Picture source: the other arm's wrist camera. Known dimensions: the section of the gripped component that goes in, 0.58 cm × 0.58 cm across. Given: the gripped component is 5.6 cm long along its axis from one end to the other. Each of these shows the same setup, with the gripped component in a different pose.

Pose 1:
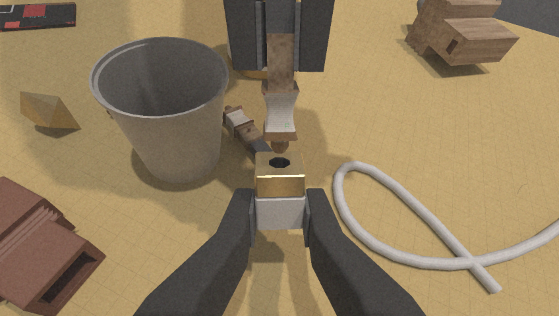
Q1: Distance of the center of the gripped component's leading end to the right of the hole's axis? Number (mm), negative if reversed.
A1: 0.0

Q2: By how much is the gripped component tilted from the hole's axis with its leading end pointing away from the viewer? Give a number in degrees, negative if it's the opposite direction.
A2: 0

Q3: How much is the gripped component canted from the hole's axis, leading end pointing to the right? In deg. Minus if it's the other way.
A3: 0
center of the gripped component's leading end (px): (279, 150)
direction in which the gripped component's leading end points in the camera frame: [0.00, 0.87, 0.49]

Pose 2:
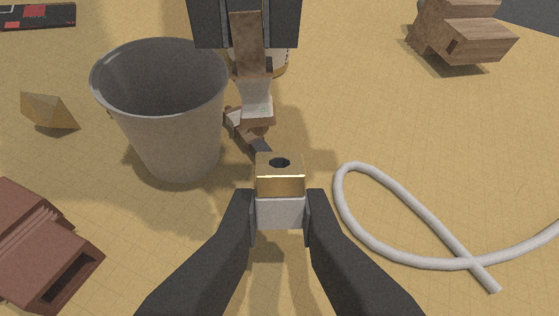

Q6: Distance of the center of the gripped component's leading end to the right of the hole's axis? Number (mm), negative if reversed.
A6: -6.1

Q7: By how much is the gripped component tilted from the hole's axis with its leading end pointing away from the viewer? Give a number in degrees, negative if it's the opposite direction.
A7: 12

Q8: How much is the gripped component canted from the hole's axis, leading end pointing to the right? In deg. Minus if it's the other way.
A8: 3
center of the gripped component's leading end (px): (260, 132)
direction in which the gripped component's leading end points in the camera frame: [0.05, 0.75, 0.65]

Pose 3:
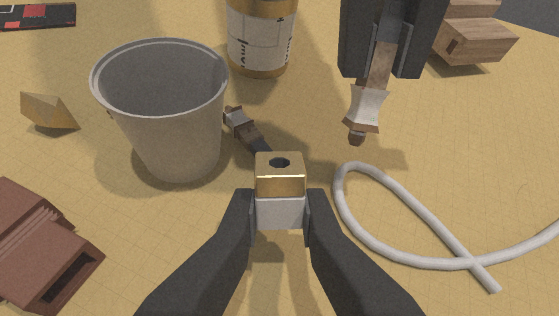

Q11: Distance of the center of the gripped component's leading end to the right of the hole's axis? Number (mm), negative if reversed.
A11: 25.9

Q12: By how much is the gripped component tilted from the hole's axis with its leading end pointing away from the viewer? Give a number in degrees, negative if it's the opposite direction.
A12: -11

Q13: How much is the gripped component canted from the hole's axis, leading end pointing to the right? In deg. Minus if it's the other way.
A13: -7
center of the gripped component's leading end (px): (354, 144)
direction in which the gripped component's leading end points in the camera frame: [-0.16, 0.93, 0.33]

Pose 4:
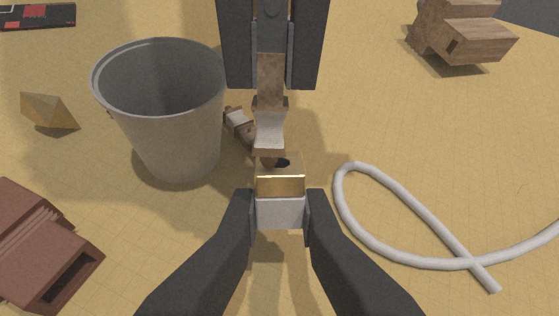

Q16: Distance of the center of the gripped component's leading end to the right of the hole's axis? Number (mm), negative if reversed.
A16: -3.6

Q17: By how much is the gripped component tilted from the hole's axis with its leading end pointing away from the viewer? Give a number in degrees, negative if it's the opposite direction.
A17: 1

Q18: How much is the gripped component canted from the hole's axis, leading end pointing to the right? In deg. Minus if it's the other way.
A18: -2
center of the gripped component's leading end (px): (268, 164)
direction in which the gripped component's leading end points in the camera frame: [-0.04, 0.87, 0.50]

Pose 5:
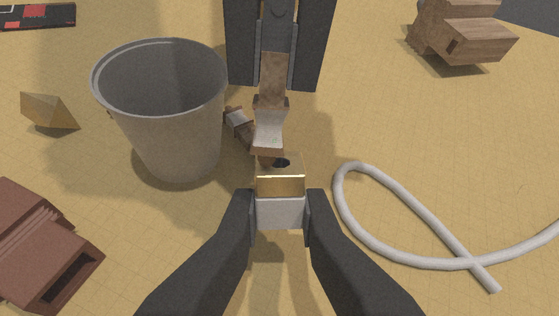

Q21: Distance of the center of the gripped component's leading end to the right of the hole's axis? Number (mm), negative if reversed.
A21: -4.5

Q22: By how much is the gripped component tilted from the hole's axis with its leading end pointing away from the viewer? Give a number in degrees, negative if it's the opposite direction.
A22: 0

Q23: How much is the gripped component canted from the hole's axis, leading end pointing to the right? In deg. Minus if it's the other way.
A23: -5
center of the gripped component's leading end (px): (265, 164)
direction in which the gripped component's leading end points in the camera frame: [-0.09, 0.87, 0.48]

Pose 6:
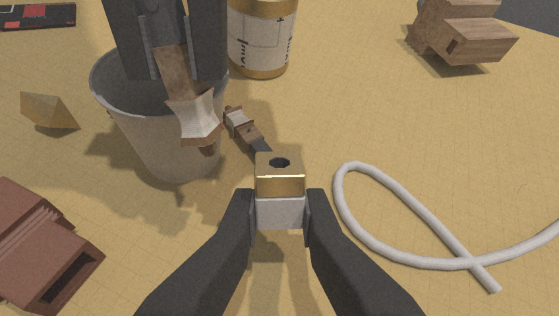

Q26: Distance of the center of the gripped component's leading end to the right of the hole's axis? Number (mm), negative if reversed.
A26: -23.4

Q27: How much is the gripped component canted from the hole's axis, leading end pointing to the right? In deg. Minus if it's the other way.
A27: 9
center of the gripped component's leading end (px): (209, 154)
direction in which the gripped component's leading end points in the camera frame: [0.15, 0.86, 0.49]

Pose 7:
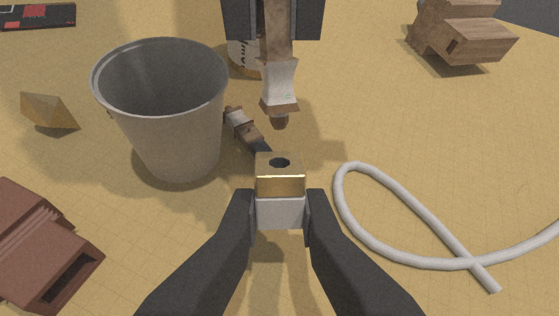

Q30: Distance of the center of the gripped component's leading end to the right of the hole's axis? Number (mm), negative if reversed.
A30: -0.1

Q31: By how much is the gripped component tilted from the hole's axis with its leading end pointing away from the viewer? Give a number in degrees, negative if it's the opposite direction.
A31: -3

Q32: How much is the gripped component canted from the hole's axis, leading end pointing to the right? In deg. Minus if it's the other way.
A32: 3
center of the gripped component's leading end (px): (279, 127)
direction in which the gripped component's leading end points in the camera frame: [0.05, 0.89, 0.45]
